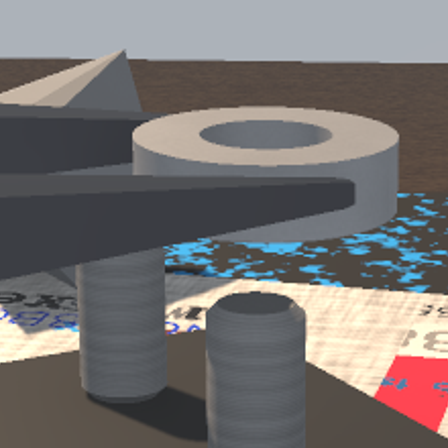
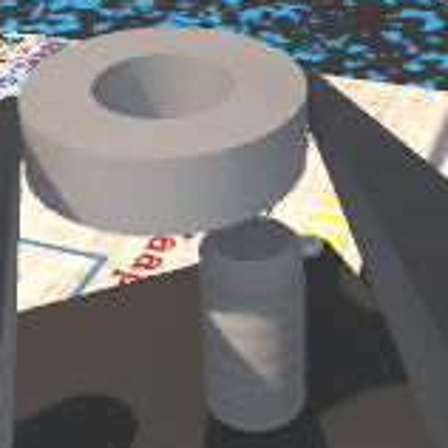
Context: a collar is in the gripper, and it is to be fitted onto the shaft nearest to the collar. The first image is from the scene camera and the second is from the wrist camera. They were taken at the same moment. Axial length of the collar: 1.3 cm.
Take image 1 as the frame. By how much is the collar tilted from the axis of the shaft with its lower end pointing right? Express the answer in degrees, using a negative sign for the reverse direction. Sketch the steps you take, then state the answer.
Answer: Lower end at [266, 207]
10 mm back along its center line: [266, 153]
If it were straight, that would be at [266, 152]
The difference has a component of 0.4 px left
At about 5.59 px/mm, that's 0.4 / 5.59 = 0.1 mm
Its back end leans asin(0.1 / 10) = 1° that way, so its lower end points right
Answer: 1

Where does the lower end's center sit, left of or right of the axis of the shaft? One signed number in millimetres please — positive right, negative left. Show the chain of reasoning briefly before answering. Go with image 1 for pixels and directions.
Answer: Lower end at [266, 207], shaft at [255, 302]
Gap along the axis ≈ 13.6 mm
Pushed straight on, it lands at [266, 280]
Its miss has a component of 11.0 px right
Scale that way ≈ 5.54 px/mm
Offset = 11.0 / 5.54 = 2.0 mm
Answer: 2.0

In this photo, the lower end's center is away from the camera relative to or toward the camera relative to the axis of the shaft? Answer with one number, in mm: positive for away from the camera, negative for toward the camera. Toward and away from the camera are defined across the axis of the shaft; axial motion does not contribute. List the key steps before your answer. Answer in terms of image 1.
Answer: Image 1: lower end at [266, 207], shaft at [255, 302]
Image 2: lower end at [166, 156], shaft at [251, 236]
Let g be the gap along the axis, d the offset away from image 1's camera, and s the offset to the right in image 1
s ≈ 2.0 mm
In image 1 it looks 17.2 mm out along the axis: 0.96 g + 0.29 d = 17.2
In image 2 it looks -13.9 mm across the axis (right is positive): -0.99 d + 0.12 s = -13.9
Solving: g = 13.6 mm, d = 14.3 mm
Answer: 14.3
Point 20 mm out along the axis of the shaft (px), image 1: [255, 191]
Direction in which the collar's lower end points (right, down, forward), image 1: [-0.02, 0.92, 0.40]
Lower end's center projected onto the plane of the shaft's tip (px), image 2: [169, 226]

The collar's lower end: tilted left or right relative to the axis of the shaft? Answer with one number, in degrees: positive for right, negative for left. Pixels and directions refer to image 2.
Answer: -1

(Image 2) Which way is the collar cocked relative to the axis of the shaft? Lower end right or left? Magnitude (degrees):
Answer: Left, 1°

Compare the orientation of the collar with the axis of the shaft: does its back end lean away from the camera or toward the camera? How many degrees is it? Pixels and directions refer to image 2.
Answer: Toward, 1°
